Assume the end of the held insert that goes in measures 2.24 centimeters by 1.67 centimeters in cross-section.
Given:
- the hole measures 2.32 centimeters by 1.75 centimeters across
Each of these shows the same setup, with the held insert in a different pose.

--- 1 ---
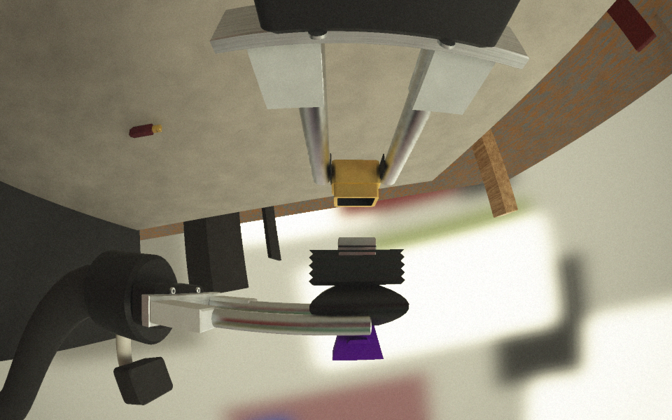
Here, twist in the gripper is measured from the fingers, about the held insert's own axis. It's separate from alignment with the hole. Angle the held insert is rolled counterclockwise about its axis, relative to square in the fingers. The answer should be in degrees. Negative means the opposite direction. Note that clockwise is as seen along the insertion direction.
0
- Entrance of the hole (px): (355, 202)
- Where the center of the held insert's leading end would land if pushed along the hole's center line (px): (355, 202)
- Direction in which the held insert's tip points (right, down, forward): [0.00, -0.97, 0.26]
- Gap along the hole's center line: 23.9 mm

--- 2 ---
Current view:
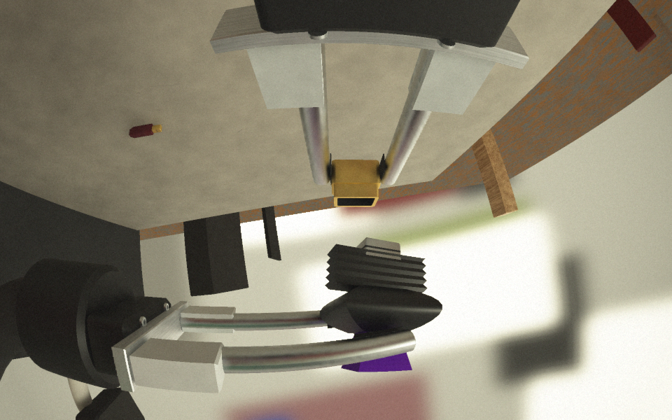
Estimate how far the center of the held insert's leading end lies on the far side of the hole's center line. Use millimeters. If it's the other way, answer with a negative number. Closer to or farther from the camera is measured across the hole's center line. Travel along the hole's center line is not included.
-4.9
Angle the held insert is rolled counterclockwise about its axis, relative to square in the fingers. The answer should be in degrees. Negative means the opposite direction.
2
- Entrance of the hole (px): (355, 202)
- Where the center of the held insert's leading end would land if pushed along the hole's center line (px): (375, 199)
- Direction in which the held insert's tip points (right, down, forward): [0.06, -0.86, 0.51]
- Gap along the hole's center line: 28.6 mm

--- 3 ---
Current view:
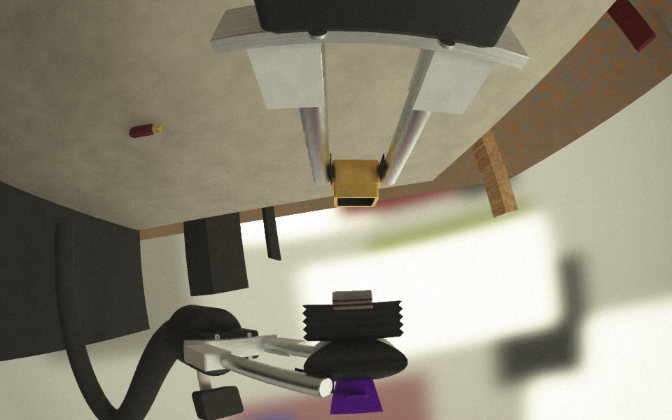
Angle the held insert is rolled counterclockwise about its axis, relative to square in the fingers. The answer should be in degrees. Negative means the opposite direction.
-32
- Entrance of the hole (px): (355, 202)
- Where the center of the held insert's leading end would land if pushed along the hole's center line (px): (350, 200)
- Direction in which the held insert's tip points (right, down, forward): [-0.03, -0.94, 0.33]
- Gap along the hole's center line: 55.5 mm
